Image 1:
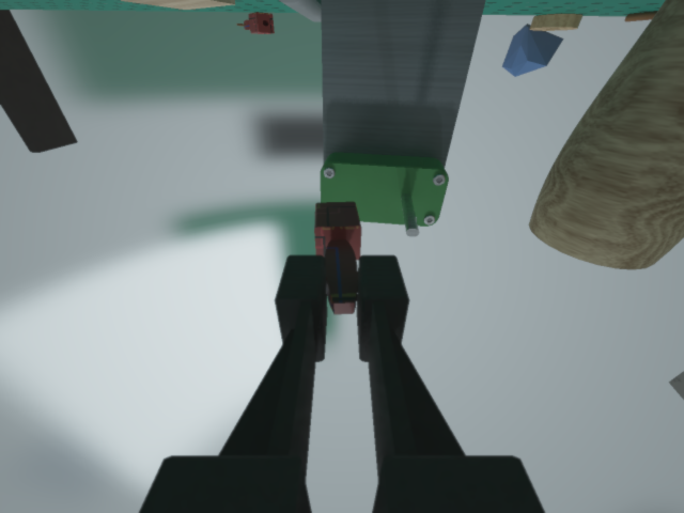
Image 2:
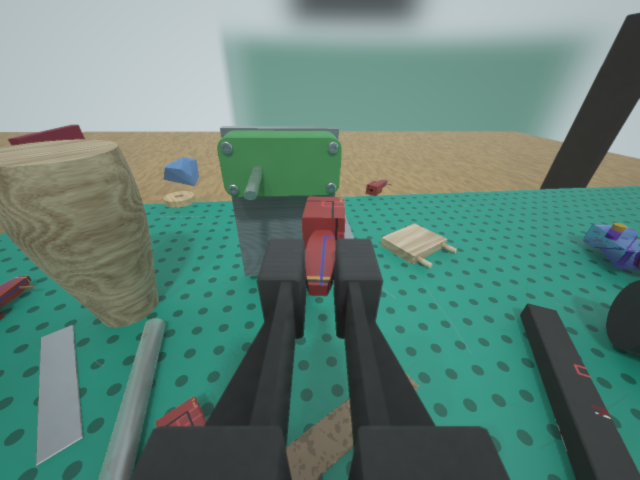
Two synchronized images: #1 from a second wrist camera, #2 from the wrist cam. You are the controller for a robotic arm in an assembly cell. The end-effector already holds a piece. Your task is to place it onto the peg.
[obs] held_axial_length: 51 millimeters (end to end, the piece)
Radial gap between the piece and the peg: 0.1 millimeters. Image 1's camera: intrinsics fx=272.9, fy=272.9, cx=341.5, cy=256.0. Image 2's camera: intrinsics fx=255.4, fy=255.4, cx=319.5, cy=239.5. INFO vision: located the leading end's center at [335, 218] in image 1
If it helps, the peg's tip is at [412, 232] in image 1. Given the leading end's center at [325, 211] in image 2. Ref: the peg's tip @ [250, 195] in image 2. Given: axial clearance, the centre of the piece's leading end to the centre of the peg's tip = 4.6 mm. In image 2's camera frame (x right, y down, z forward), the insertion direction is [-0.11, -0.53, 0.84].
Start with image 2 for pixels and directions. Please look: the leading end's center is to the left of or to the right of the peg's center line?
right
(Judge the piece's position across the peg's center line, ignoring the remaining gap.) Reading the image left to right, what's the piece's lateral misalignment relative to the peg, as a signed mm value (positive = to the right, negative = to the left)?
+33 mm
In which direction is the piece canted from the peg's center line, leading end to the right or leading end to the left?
right
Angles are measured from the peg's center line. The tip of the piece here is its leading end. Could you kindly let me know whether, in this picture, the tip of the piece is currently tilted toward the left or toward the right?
The tip is tilted toward the right.
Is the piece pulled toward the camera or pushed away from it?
pushed
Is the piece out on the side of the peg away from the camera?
Yes
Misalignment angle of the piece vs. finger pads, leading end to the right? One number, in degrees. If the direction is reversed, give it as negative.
4
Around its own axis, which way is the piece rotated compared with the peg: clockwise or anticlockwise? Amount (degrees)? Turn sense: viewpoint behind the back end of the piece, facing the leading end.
anticlockwise, 1°
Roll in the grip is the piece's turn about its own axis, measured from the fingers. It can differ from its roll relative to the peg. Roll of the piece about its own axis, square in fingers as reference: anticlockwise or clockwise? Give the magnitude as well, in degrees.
0°
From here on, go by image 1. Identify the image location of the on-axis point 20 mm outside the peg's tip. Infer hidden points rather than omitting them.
[417, 259]
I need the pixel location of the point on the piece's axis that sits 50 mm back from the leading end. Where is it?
[343, 305]
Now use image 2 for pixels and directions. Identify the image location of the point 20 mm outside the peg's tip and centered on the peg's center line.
[243, 215]
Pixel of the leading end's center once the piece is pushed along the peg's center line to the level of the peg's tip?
[324, 207]
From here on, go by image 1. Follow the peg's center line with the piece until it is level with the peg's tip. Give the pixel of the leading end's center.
[337, 213]
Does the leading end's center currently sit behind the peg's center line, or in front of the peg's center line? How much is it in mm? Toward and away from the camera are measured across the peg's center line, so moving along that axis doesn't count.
in front, 9 mm
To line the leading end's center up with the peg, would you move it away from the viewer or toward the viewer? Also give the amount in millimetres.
away, 9 mm
